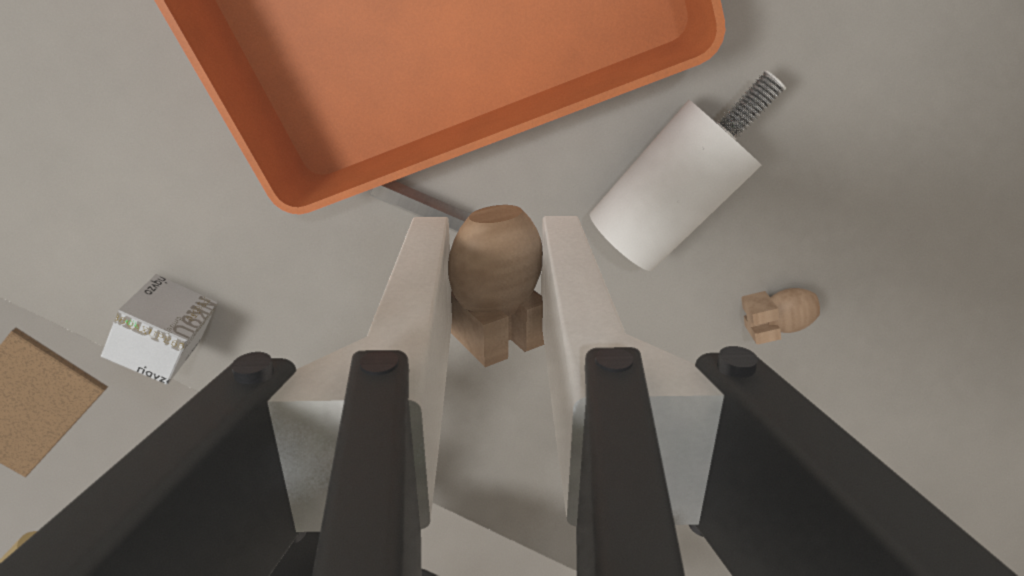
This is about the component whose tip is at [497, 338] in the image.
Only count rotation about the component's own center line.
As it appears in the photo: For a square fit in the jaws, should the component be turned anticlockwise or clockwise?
Clockwise
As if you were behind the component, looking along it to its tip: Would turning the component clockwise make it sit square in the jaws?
Yes
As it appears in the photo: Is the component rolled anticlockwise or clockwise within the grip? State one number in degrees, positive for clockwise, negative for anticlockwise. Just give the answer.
-32
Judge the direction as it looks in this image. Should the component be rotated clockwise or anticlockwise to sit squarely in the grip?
Clockwise
